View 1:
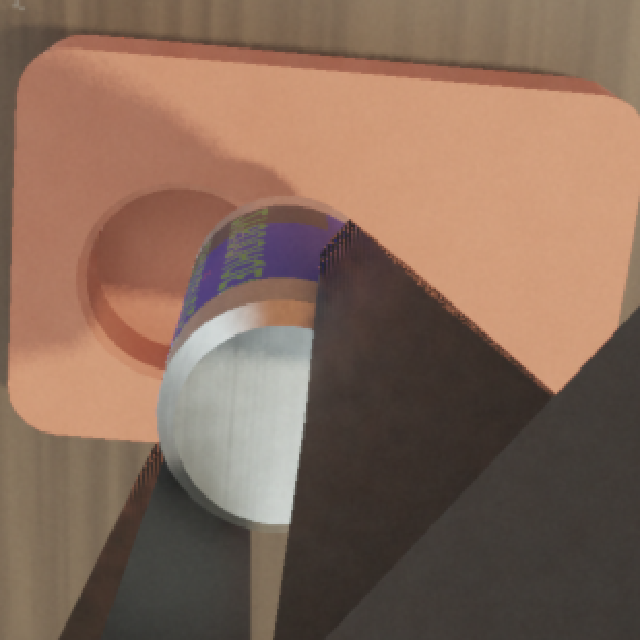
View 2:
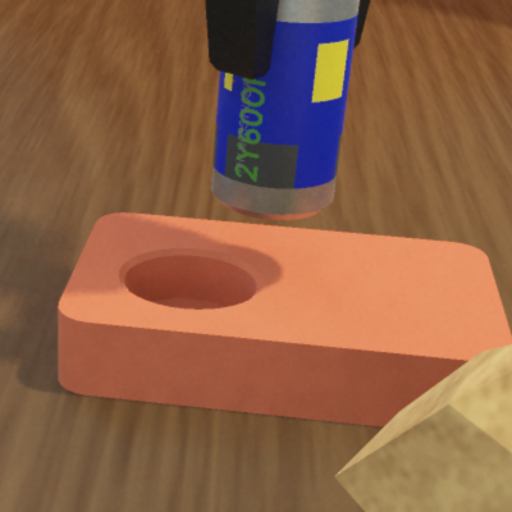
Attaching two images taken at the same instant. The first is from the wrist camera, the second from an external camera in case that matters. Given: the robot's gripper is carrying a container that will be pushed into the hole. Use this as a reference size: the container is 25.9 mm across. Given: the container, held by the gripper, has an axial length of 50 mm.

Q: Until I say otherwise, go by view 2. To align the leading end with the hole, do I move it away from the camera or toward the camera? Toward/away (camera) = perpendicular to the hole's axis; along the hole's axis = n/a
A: Toward
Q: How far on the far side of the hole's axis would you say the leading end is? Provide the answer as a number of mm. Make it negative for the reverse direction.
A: 5.9
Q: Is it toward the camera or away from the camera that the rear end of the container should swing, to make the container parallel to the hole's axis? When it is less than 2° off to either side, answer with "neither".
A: neither
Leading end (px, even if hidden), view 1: (286, 284)
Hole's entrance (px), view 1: (181, 284)
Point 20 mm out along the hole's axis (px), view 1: (168, 327)
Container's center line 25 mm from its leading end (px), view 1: (284, 345)
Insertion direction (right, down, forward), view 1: [0.00, -0.29, 0.96]
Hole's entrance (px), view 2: (190, 277)
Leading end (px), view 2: (271, 200)
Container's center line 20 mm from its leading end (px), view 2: (280, 108)
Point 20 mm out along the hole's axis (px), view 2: (196, 189)
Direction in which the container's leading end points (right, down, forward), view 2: [-0.04, 0.87, 0.50]
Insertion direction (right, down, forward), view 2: [-0.04, 0.87, 0.50]
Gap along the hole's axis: 16.6 mm
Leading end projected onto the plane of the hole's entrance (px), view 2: (264, 271)
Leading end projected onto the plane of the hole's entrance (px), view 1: (288, 252)
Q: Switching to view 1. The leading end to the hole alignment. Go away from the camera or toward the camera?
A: Away
